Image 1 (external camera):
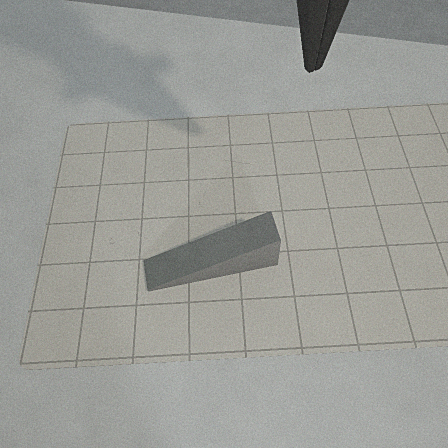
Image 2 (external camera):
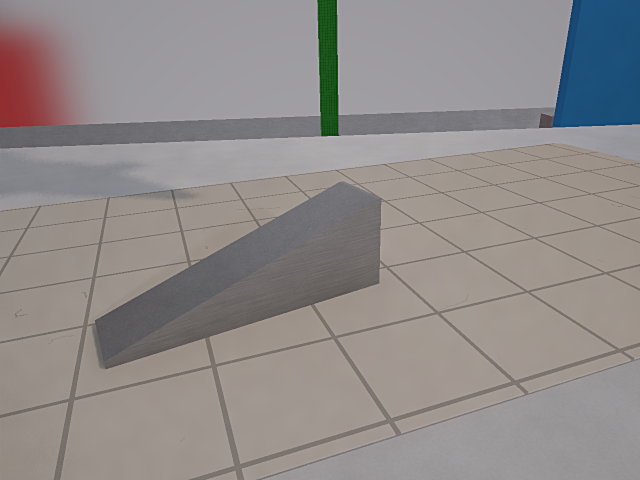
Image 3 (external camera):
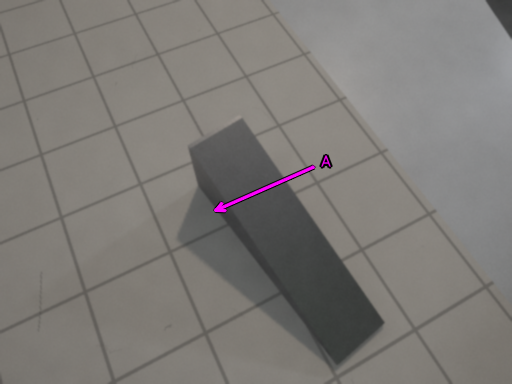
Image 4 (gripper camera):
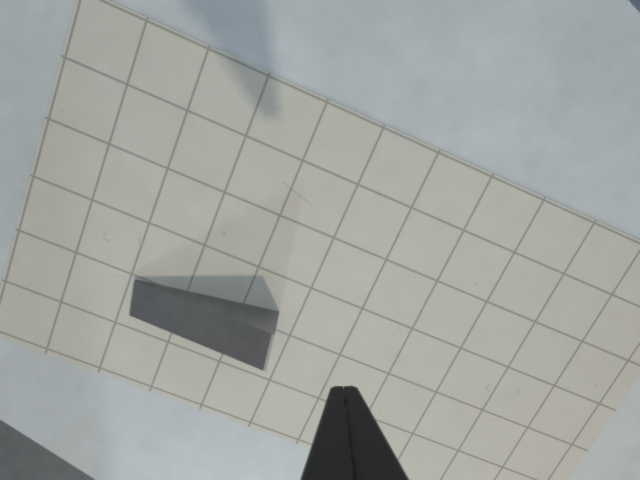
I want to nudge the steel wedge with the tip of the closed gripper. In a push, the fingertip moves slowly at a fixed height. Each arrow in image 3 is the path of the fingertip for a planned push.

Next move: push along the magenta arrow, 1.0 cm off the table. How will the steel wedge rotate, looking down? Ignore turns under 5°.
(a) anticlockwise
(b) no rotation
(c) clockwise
a
